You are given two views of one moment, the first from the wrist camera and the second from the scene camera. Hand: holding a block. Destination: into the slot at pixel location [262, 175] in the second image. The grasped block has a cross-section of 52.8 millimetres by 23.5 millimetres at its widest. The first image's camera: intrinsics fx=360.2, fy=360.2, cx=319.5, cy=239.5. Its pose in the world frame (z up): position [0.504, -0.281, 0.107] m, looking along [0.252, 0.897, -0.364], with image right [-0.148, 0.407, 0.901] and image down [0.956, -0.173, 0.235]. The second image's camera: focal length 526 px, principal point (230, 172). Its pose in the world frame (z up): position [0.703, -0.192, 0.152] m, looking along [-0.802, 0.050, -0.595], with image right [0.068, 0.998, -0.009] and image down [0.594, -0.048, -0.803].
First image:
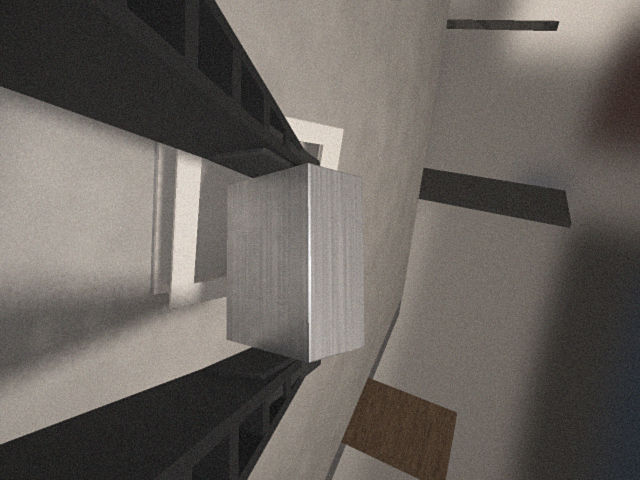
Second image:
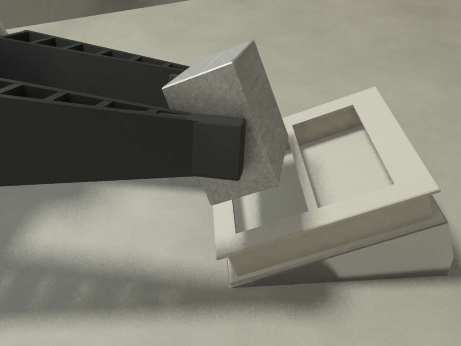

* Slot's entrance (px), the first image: (232, 208)
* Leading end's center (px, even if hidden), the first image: (254, 261)
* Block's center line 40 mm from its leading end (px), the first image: (335, 261)
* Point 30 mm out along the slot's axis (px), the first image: (282, 228)
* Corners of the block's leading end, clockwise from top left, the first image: (228, 187), (278, 195), (278, 328), (226, 338)
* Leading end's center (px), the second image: (254, 167)
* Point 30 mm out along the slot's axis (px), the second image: (238, 116)
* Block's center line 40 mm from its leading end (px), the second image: (214, 64)
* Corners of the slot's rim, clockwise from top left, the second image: (226, 147), (284, 127), (308, 211), (235, 233)
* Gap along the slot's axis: 16.9 mm
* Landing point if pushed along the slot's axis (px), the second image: (268, 200)
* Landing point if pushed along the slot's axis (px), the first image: (229, 248)
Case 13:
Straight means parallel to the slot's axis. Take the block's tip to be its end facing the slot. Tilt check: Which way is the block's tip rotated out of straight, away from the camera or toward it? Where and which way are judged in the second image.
The tip is rotated 19° toward the camera.
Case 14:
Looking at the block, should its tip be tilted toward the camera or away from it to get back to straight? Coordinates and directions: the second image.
away
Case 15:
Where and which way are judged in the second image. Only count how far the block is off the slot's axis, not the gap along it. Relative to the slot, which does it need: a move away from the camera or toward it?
away
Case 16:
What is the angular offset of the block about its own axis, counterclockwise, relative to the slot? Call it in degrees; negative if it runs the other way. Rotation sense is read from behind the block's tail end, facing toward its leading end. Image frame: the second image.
-7
